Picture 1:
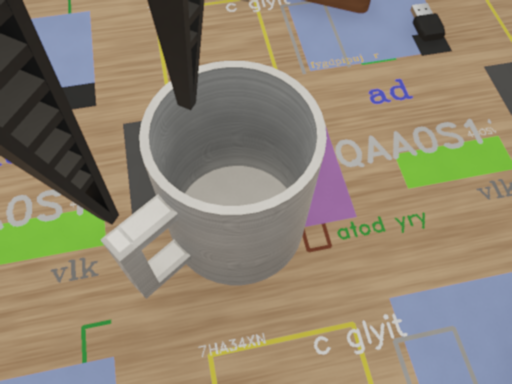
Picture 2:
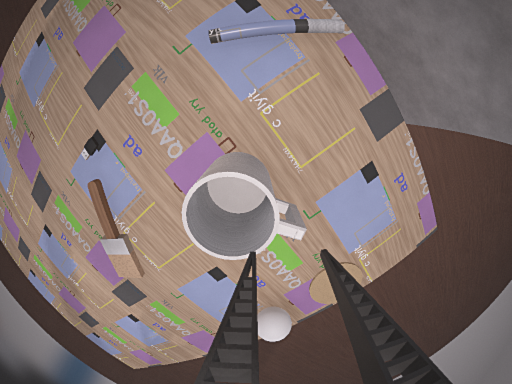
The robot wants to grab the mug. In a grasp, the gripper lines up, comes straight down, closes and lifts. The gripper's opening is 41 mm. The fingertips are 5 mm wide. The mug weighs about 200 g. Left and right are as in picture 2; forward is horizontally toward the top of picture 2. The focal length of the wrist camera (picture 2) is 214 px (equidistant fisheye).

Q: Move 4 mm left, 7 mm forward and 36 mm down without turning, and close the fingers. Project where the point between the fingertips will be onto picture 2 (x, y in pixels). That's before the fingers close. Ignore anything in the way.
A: (276, 218)

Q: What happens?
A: It's held firmly, and lifts cleanly.

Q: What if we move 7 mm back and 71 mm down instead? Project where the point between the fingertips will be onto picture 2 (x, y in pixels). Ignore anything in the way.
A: (277, 214)

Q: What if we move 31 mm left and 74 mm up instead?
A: (229, 367)

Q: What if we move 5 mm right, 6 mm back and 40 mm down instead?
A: (287, 230)

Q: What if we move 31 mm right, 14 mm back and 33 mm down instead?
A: (320, 242)
